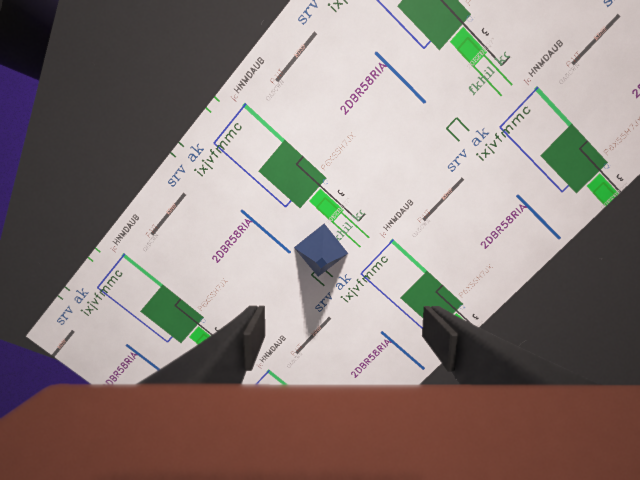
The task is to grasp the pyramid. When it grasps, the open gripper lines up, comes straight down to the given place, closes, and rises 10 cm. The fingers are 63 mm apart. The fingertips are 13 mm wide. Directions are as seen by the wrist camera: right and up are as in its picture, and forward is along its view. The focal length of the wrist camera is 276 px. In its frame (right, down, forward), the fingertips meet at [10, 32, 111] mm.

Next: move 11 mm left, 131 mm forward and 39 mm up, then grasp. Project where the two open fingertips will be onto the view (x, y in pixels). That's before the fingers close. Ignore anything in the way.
[281, 232] and [353, 232]

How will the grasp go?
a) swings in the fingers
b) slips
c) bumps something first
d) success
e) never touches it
e
